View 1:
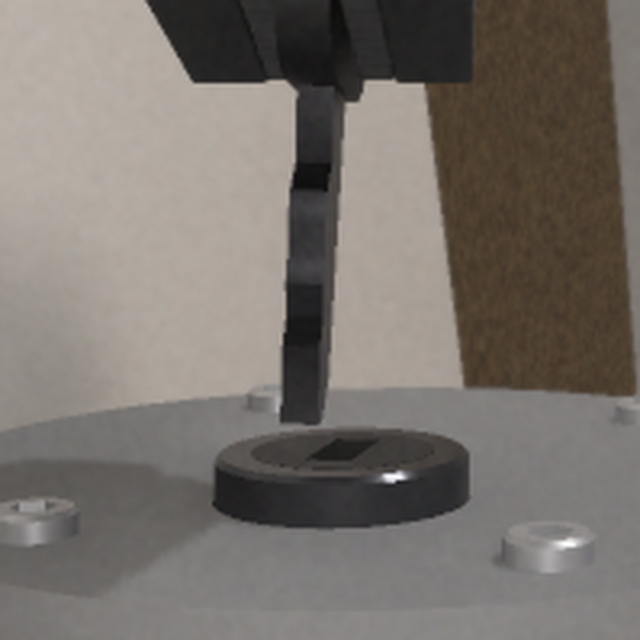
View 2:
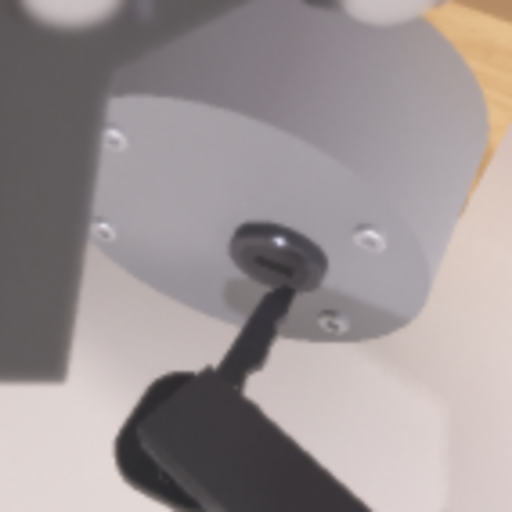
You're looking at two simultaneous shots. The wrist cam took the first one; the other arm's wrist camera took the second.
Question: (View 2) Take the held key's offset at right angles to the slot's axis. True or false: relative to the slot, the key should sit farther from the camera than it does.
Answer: False

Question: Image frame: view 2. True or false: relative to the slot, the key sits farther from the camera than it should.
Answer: True

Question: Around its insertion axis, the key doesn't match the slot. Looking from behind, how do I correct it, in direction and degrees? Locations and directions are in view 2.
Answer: Clockwise by 10°

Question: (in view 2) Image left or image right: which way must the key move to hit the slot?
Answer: Image left

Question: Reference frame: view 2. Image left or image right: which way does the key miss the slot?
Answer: Image right
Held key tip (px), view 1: [300, 424]
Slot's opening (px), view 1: [343, 450]
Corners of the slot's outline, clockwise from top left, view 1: [304, 460], [337, 439], [380, 441], [349, 462]
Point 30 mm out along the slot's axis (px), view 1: [347, 10]
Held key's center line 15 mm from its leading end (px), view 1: [315, 196]
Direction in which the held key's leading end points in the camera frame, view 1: [-0.03, 0.98, -0.19]
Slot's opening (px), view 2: [274, 265]
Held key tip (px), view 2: [290, 291]
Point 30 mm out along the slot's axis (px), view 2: [209, 414]
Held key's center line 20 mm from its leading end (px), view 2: [232, 381]
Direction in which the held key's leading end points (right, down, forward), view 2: [0.54, -0.76, 0.36]
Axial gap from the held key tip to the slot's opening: 2.5 mm
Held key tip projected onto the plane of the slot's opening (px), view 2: [295, 279]
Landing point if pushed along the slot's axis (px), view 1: [300, 462]

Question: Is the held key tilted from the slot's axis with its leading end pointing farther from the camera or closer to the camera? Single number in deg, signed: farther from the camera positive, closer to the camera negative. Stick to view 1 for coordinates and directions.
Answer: -8

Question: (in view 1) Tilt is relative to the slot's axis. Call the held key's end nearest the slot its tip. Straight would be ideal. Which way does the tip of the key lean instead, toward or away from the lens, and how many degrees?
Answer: Toward the lens, 8°
